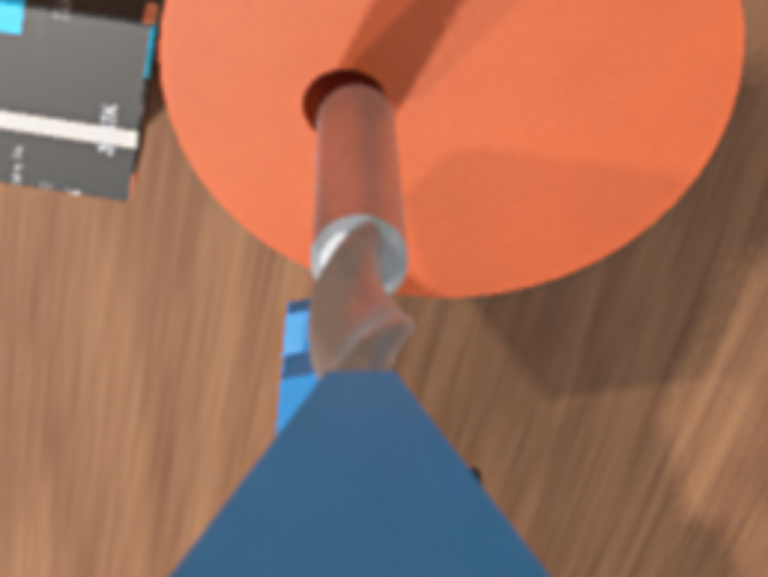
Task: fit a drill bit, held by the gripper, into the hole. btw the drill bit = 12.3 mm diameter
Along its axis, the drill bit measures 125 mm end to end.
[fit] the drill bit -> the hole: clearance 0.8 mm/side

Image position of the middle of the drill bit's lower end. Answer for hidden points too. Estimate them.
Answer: (356, 119)
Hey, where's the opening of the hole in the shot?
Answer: (344, 105)
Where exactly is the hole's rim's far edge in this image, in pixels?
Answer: (344, 141)
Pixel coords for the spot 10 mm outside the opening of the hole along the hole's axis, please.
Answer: (344, 139)
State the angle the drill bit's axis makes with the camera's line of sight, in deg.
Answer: 18.7°
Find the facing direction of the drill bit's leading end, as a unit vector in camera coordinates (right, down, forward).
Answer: [-0.01, -0.36, 0.93]
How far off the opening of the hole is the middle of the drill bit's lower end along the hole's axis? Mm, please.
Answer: 4.1 mm
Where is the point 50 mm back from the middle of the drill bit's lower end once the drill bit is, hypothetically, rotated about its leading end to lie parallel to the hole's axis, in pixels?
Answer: (356, 324)
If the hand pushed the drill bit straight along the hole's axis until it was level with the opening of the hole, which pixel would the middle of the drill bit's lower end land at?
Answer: (356, 106)
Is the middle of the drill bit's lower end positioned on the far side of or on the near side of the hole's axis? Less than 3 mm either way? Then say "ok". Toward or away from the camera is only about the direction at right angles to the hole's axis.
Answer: ok
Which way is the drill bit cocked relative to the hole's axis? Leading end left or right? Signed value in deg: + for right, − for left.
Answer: -0.4
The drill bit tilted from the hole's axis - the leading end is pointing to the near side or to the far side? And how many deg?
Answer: far side, 13.8°
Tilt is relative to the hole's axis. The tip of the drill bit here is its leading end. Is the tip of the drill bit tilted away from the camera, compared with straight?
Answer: Yes
